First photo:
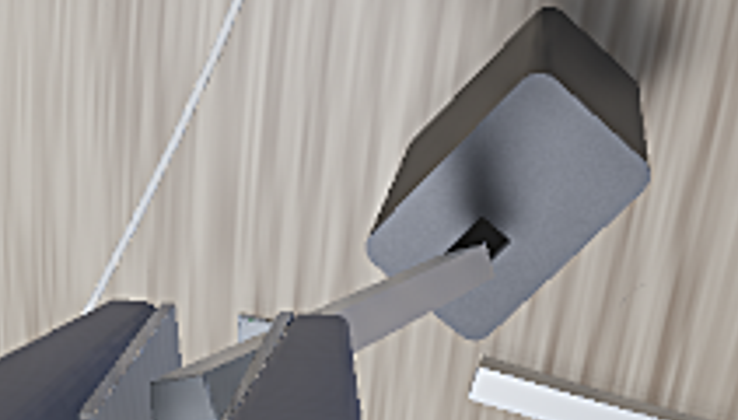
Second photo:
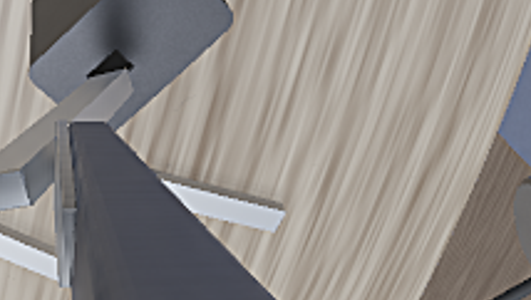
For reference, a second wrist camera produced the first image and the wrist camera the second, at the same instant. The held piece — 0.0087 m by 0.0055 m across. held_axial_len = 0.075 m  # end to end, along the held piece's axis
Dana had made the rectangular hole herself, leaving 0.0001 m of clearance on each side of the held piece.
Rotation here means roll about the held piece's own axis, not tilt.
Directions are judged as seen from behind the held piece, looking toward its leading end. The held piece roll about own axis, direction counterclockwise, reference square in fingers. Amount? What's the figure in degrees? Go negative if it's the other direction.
19.0
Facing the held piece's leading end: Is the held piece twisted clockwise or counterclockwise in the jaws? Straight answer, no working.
clockwise
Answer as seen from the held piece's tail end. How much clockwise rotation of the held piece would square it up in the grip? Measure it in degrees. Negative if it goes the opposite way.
19.0
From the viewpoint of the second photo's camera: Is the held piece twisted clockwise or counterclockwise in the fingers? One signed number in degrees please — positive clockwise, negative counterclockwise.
-19.0
